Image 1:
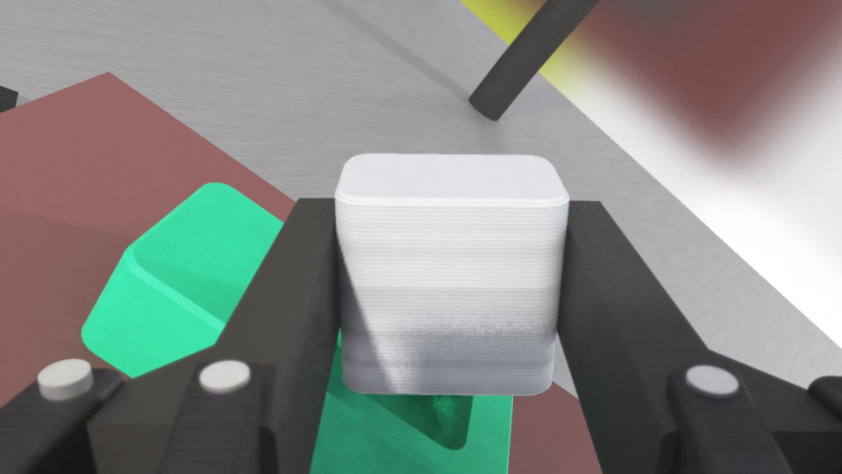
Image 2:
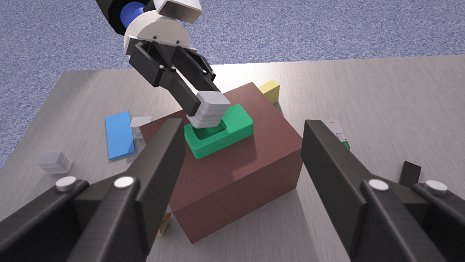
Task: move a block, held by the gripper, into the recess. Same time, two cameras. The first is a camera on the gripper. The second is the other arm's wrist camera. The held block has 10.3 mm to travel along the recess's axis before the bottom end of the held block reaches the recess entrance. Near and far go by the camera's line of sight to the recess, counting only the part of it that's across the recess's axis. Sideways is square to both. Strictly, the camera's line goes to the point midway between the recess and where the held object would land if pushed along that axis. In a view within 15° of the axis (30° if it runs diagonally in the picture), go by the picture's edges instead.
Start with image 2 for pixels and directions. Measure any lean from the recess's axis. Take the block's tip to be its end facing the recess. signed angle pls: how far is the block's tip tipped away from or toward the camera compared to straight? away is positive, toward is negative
-9°
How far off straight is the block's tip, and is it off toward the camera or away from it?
9°, toward the camera
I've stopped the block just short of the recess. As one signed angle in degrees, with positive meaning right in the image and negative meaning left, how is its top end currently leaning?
34°
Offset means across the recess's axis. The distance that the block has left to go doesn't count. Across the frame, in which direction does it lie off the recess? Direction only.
left
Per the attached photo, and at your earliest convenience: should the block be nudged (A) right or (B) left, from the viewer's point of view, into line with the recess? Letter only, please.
A
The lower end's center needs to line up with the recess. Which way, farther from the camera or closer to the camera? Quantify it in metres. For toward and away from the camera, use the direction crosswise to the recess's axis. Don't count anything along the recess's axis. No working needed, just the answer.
0.0028 m closer
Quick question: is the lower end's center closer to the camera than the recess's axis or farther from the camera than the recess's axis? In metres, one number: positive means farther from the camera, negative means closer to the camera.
0.0028
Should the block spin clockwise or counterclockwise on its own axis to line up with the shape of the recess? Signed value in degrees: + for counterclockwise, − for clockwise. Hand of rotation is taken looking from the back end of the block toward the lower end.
-8
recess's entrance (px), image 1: (392, 362)
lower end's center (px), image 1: (445, 358)
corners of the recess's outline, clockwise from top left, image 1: (329, 277), (476, 378), (463, 460), (289, 344)
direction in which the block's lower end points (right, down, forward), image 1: [-0.01, 0.92, 0.40]
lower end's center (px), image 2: (202, 121)
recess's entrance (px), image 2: (209, 127)
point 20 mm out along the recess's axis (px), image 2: (207, 116)
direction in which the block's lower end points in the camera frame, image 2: [-0.47, 0.72, 0.51]
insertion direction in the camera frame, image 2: [0.05, 0.62, 0.78]
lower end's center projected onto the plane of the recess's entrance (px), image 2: (203, 126)
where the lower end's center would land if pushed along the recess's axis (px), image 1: (413, 394)
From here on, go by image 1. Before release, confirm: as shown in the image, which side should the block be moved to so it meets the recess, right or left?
Left
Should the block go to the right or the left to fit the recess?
It should go to the left.
